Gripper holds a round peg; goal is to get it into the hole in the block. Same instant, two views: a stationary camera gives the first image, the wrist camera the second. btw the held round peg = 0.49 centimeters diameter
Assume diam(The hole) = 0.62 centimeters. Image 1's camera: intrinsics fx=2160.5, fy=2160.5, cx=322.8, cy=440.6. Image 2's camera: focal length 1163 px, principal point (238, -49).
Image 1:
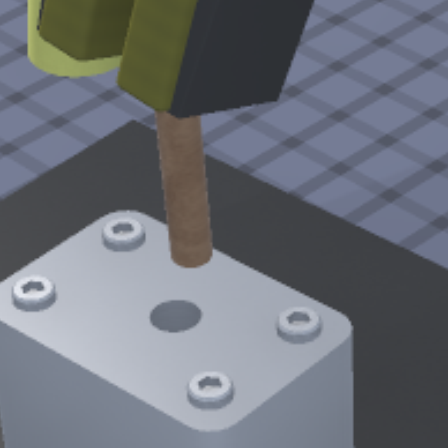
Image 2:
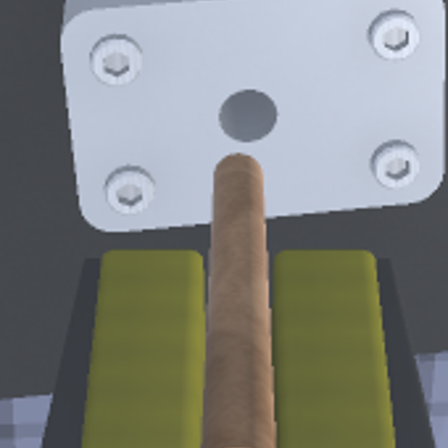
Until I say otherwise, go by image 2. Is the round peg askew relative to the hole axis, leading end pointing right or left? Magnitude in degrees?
4 degrees right
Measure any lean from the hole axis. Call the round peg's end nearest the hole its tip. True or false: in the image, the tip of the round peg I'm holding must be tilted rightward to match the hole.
False
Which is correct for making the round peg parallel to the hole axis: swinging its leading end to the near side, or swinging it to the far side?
near side
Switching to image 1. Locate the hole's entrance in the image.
(175, 315)
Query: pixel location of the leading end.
(191, 253)
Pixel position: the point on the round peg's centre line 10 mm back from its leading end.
(185, 189)
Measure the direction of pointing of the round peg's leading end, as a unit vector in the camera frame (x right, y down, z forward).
[0.03, 0.65, 0.76]
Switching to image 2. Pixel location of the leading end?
(238, 176)
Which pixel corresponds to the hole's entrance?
(248, 116)
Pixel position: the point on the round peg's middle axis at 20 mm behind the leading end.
(238, 283)
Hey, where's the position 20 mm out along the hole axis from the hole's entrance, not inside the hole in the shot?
(270, 223)
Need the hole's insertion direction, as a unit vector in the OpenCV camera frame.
[-0.09, -0.35, 0.93]
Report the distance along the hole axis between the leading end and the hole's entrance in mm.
9 mm
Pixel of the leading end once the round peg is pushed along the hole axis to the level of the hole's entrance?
(230, 130)
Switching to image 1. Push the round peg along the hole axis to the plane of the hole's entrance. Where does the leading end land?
(196, 316)
